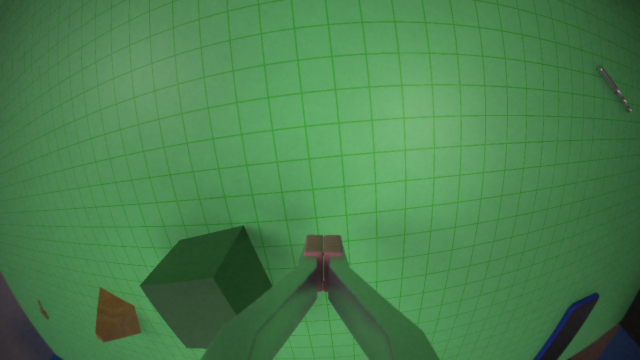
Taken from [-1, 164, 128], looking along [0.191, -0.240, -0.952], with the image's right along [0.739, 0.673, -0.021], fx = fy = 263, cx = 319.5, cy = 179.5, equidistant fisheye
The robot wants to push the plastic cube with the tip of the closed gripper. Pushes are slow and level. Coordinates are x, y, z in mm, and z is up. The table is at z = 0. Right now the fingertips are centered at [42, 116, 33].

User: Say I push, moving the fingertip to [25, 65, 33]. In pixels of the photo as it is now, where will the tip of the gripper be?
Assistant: [230, 291]

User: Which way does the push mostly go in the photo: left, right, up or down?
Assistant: left

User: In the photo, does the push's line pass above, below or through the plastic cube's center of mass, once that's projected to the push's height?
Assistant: Through it

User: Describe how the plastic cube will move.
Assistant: It slides along with almost no turn.
